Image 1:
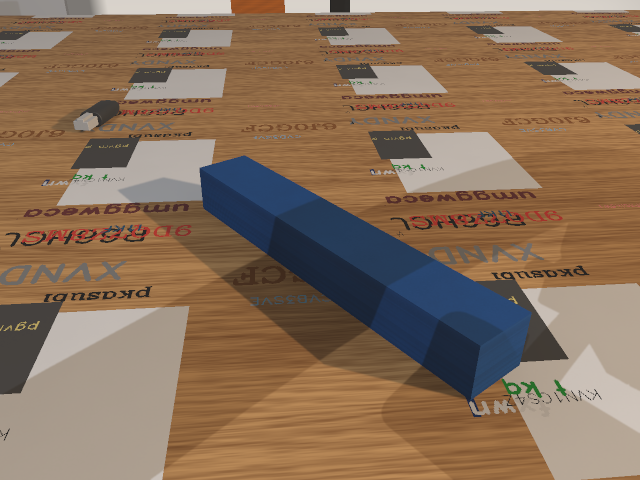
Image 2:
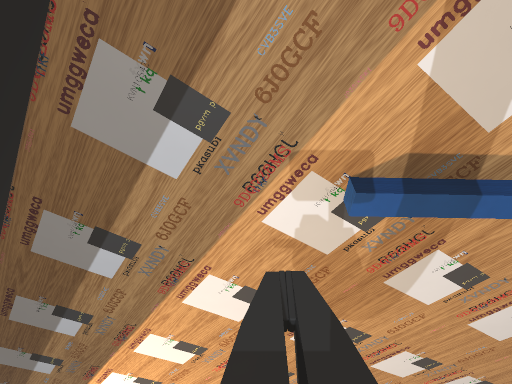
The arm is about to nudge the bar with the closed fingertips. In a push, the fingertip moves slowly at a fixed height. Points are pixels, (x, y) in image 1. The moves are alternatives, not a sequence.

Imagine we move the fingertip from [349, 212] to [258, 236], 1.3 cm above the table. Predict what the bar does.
It slides, and turns counterclockwise by about 25° (seen from above).

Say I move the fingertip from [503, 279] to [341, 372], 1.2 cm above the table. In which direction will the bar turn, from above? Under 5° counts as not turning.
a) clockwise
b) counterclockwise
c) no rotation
a

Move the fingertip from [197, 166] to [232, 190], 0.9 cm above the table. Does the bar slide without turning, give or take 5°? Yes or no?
Yes
